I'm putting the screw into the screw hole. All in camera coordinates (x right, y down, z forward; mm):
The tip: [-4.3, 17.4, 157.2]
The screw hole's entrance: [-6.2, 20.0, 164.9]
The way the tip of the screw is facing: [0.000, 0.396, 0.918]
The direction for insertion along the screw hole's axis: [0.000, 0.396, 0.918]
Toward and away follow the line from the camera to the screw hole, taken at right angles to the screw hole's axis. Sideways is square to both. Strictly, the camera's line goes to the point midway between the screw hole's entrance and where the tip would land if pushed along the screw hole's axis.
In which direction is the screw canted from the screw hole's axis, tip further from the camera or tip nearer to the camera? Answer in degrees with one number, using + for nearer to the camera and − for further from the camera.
0

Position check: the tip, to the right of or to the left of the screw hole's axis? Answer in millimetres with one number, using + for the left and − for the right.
-1.8

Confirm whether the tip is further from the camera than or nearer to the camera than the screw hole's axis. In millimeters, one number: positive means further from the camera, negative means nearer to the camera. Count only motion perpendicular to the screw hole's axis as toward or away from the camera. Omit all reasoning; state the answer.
-0.8

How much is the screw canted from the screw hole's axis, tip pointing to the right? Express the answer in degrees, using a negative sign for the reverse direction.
0
